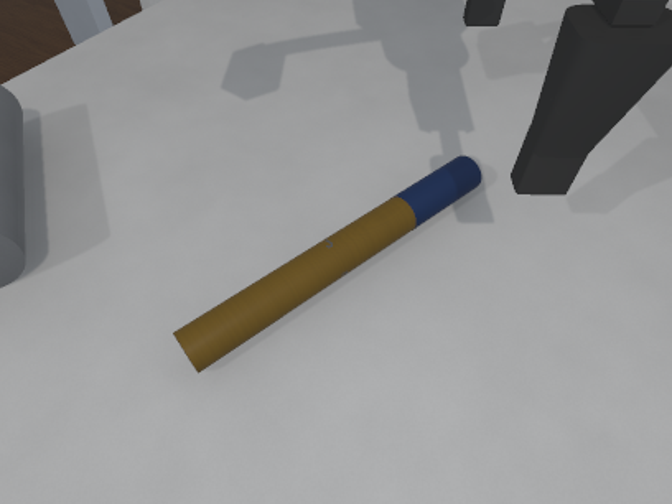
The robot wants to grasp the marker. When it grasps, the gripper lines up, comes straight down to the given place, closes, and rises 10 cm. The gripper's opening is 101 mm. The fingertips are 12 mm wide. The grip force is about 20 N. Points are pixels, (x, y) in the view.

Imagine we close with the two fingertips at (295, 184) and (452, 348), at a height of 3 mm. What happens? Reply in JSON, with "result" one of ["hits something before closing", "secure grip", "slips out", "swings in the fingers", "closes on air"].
{"result": "secure grip"}
